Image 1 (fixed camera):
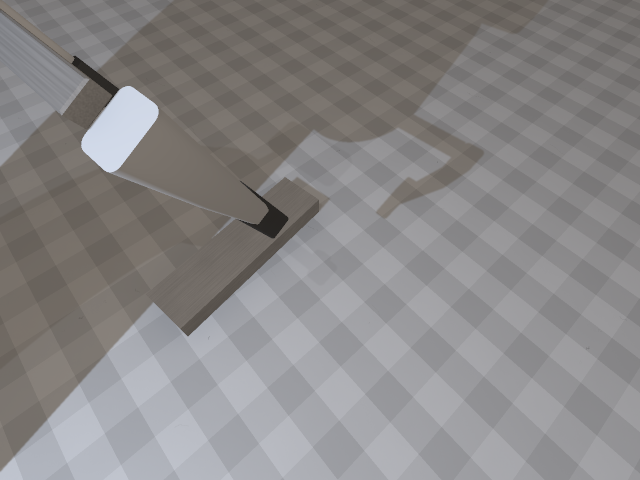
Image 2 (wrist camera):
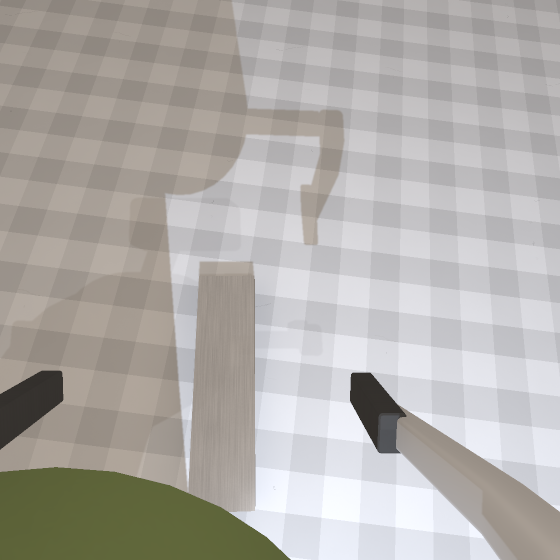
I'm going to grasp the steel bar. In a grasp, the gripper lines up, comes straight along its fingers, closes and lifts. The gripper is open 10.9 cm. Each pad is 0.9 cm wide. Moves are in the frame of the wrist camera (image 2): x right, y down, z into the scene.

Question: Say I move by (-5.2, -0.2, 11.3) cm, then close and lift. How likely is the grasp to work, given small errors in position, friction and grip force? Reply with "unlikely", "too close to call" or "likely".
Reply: unlikely

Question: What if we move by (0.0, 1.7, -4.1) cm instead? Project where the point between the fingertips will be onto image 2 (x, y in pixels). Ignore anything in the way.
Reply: (182, 487)

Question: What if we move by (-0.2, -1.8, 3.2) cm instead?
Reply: (217, 328)

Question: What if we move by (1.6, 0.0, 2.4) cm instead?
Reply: (255, 371)

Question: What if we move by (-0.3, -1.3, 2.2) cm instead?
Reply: (212, 342)
